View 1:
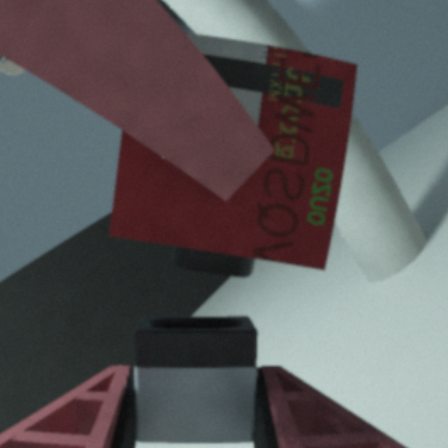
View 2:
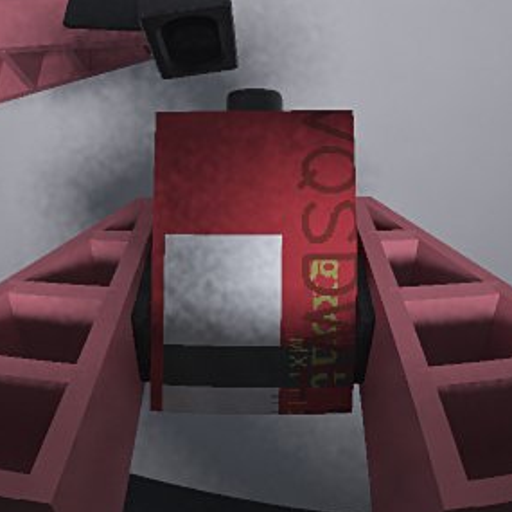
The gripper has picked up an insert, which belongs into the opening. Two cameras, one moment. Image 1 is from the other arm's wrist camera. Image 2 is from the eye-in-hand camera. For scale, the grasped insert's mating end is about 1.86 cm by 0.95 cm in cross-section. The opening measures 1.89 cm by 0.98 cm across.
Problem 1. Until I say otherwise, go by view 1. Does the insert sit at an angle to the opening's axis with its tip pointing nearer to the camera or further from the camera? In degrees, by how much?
further, 8.0°
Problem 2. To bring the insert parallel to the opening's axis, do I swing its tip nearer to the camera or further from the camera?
nearer
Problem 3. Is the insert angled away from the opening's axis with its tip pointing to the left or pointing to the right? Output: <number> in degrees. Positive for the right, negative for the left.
-9.9
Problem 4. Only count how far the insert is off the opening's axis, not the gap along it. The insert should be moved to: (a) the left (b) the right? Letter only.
a
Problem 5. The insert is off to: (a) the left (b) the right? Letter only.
b
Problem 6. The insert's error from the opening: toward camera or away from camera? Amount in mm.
Away from camera, 9.3 mm.
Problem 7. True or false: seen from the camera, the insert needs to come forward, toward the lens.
True
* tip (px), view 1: [211, 268]
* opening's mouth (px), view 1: [195, 322]
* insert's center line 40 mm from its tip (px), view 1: [238, 90]
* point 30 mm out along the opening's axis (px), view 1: [193, 177]
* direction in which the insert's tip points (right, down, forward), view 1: [-0.13, 0.95, 0.27]
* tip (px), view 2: [254, 100]
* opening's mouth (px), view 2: [192, 46]
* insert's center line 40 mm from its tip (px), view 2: [253, 334]
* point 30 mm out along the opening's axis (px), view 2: [213, 214]
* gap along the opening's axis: 1.04 cm
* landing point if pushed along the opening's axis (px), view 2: [245, 48]
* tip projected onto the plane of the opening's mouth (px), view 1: [212, 314]
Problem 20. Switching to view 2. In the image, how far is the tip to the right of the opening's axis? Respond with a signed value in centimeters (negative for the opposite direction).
0.92
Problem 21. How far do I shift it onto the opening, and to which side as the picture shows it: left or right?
9.2 mm to the left
